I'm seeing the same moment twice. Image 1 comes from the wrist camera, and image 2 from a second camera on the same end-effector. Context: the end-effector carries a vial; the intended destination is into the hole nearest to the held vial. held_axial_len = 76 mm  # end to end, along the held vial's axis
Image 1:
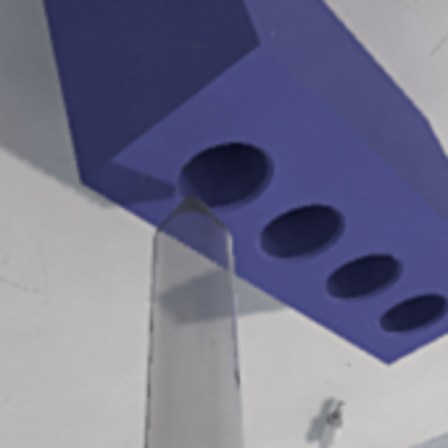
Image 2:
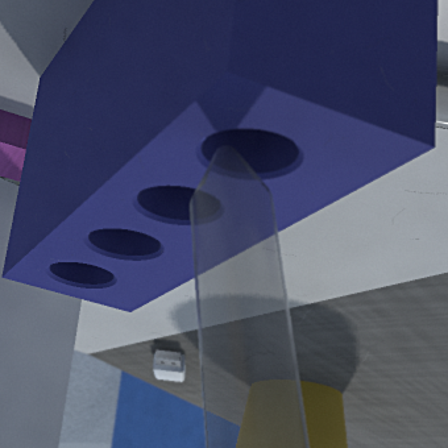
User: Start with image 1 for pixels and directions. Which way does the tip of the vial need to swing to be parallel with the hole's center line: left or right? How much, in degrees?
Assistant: Left, 9°
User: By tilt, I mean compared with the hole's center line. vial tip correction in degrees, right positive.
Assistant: -9
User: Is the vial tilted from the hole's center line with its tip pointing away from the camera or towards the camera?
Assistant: Away
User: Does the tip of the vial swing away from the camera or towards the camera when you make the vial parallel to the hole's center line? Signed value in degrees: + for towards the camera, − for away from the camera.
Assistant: 17
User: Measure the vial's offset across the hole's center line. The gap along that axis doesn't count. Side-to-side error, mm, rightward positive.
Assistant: -6 mm
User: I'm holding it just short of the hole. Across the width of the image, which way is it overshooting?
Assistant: To the left.
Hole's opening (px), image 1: (224, 180)
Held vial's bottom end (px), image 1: (191, 203)
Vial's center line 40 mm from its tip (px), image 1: (193, 404)
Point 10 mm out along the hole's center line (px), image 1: (240, 230)
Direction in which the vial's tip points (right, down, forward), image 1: [0.00, -0.66, 0.75]
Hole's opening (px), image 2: (248, 155)
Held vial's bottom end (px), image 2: (225, 152)
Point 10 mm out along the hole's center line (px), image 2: (242, 216)
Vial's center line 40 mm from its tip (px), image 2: (251, 394)
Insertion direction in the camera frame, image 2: [0.16, -0.93, 0.33]
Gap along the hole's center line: 2 mm
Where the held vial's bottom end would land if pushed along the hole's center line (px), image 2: (227, 138)
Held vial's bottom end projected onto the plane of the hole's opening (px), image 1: (188, 191)
